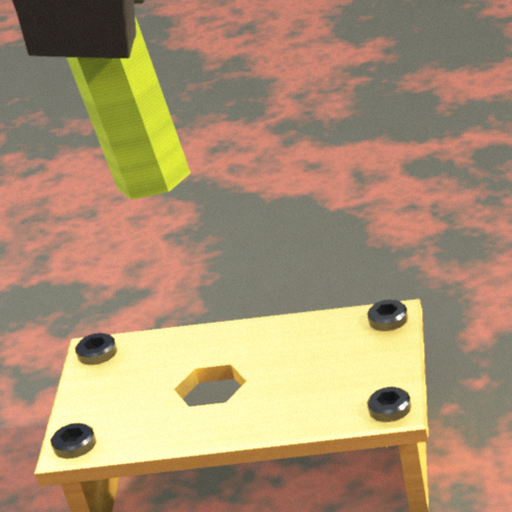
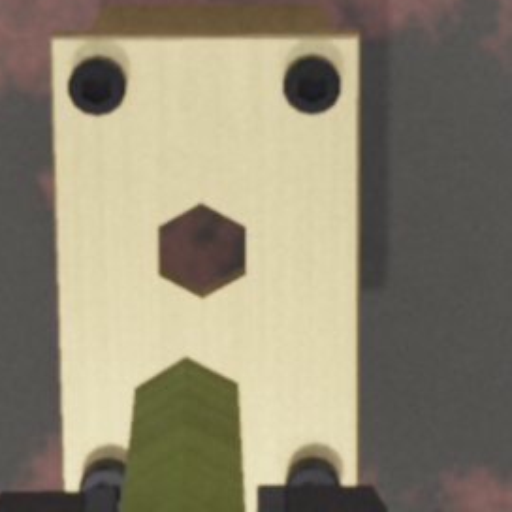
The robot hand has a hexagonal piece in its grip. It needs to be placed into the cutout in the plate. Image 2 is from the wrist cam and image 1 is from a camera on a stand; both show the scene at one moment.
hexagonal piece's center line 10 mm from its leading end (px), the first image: (131, 120)
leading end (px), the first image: (153, 181)
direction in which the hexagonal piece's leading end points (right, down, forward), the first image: [0.19, 0.81, 0.56]
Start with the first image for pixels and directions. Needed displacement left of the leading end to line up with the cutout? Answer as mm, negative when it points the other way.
-0.3
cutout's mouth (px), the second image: (201, 251)
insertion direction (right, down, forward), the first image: [0.09, 0.79, 0.60]
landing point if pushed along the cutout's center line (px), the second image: (206, 247)
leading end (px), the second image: (187, 414)
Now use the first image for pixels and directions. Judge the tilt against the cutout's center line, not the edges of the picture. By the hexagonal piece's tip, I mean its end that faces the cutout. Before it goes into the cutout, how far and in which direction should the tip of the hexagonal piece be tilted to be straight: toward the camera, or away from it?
4° away from the camera
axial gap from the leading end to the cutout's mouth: 37.9 mm
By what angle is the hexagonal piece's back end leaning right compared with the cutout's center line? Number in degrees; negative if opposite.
-5
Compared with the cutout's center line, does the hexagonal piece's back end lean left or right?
left
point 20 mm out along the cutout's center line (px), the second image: (192, 330)
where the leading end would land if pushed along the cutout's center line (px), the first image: (207, 383)
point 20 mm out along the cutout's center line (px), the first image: (183, 283)
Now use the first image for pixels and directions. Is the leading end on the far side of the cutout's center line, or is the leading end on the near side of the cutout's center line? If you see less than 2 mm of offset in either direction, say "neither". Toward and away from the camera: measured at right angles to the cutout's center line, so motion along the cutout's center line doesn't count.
neither
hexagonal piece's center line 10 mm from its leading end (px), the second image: (186, 463)
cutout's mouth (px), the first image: (210, 385)
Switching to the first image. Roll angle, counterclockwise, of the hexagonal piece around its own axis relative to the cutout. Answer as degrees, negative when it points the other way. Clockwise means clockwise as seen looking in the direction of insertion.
+1
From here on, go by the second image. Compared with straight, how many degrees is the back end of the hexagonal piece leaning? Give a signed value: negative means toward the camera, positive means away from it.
-6°
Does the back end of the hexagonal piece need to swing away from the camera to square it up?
Yes
